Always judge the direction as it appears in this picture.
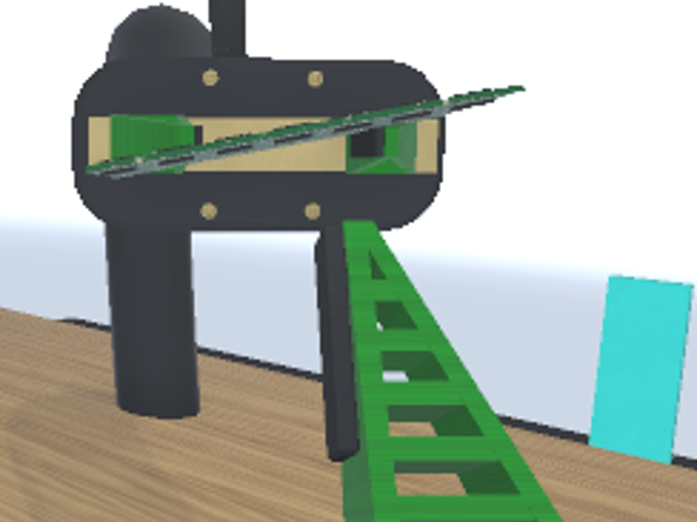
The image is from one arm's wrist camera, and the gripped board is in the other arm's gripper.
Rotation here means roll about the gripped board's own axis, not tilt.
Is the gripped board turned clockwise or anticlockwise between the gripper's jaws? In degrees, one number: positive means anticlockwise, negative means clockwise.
11
